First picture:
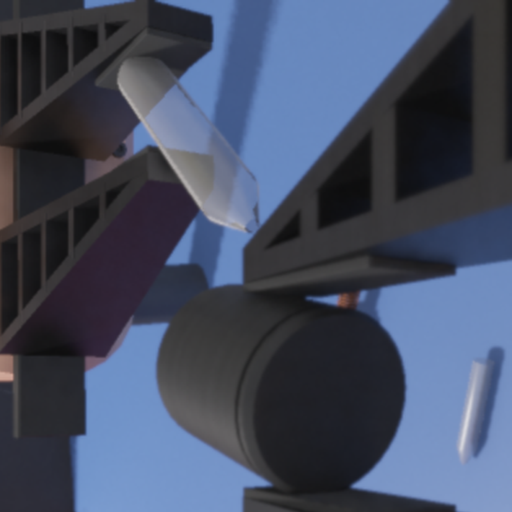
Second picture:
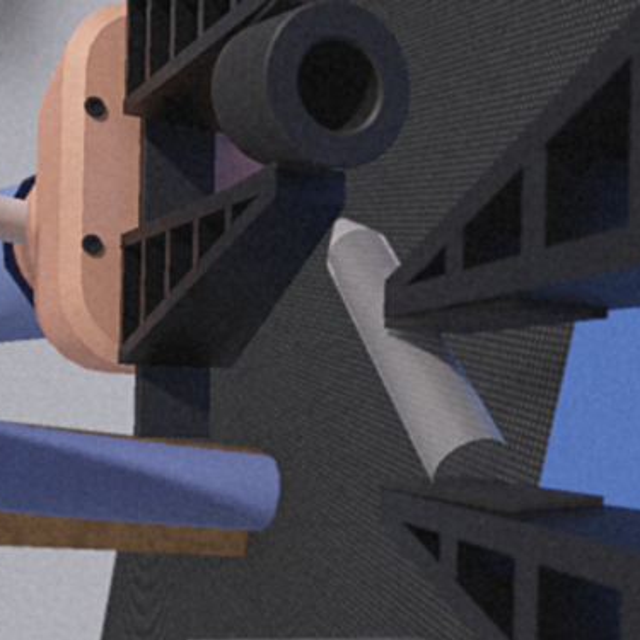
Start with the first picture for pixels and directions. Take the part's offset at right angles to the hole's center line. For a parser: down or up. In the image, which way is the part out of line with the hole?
up

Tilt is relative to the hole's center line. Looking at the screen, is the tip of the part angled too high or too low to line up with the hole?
Too low

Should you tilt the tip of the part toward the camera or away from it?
toward
